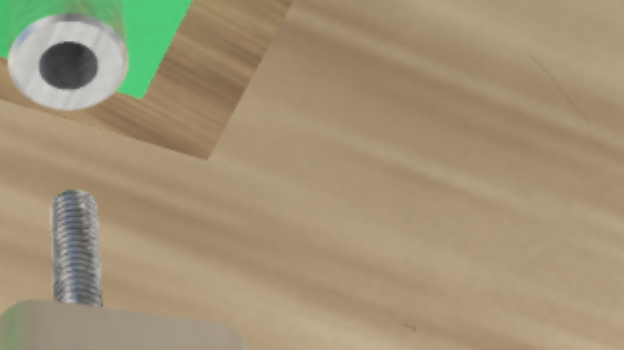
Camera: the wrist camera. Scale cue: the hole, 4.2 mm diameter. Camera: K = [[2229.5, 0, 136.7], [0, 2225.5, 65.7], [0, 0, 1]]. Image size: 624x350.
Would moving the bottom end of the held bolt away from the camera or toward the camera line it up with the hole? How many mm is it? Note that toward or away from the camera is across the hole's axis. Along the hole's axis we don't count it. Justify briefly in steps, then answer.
Leading end at (73, 205), hole at (68, 66)
Gap along the axis ≈ 15.9 mm
Pushed straight in, it lands at (68, 60)
Its miss has a component of 5.8 px toward the camera
Scale that way ≈ 11.68 px/mm
Offset = 5.8 / 11.68 = 0.5 mm
Answer: 0.5 mm away

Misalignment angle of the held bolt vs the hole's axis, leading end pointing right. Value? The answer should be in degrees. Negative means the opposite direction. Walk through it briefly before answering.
Leading end at (73, 205)
10 mm back along its center line: (78, 312)
If it were straight, that would be at (77, 312)
The difference has a component of 1.1 px right
At about 16.71 px/mm, that's 1.1 / 16.71 = 0.1 mm
Its back end leans asin(0.1 / 10) = 1° that way, so its leading end points left
Answer: -1
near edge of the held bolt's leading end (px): (72, 187)
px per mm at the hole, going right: 14.4
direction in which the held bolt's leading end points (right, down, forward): [-0.05, -0.59, 0.81]
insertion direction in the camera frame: [-0.05, -0.59, 0.81]
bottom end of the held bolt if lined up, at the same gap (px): (73, 211)
